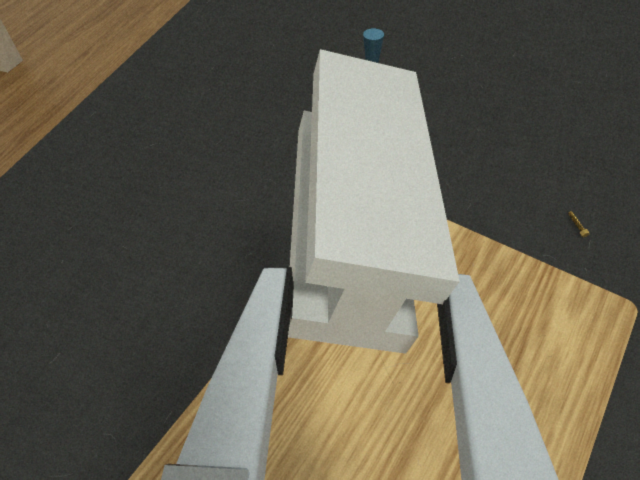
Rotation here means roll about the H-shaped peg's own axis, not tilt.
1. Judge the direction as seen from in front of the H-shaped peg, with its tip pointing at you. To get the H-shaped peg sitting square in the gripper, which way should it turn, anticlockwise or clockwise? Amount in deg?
Clockwise, 16°
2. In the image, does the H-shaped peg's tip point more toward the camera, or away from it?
Away
